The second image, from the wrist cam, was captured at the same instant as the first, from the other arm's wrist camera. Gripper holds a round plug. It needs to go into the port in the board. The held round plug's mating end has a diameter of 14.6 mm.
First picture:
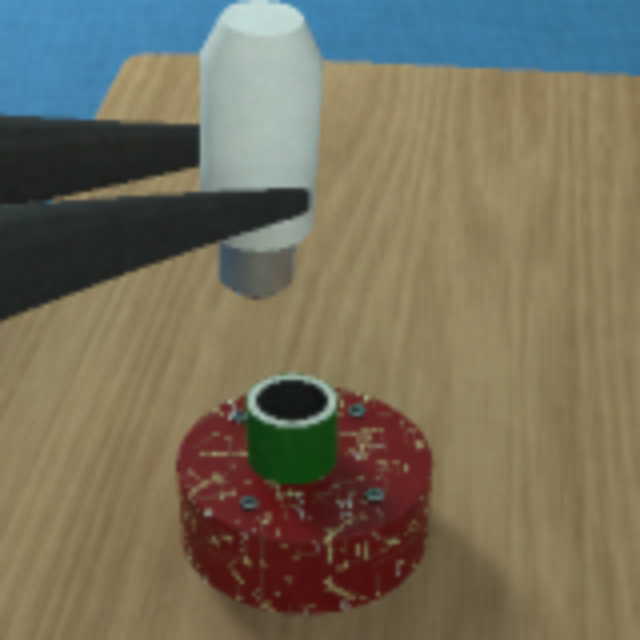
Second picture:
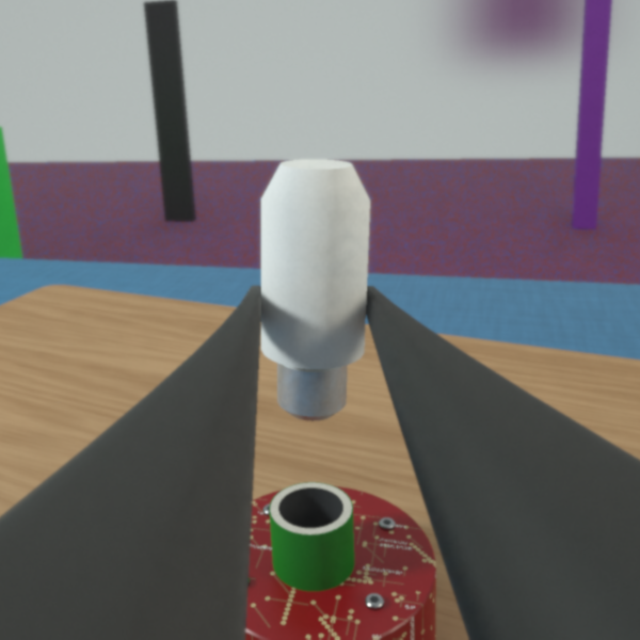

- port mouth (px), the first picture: [292, 400]
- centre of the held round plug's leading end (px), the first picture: [255, 284]
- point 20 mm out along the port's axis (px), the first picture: [291, 318]
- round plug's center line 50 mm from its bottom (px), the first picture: [262, 30]
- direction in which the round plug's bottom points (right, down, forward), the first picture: [-0.04, 0.70, 0.71]
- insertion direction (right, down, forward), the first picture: [0.00, 0.73, 0.68]
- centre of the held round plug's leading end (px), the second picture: [311, 409]
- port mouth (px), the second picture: [310, 507]
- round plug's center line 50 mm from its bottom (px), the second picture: [315, 175]
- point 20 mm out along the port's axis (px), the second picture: [307, 431]
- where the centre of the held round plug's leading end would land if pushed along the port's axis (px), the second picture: [316, 528]
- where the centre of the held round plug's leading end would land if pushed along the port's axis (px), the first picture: [258, 409]
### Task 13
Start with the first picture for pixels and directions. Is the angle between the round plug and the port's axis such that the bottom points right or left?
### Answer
left
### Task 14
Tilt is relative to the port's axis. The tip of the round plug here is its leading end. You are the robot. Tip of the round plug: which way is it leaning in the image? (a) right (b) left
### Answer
b
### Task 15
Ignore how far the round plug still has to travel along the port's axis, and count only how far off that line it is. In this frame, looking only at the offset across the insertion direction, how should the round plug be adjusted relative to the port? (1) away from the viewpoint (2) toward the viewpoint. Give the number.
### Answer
1
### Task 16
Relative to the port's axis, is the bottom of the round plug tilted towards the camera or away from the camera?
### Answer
away
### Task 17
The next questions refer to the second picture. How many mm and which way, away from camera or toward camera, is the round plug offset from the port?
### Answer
7.7 mm toward the camera.
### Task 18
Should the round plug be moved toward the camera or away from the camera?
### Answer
away from the camera
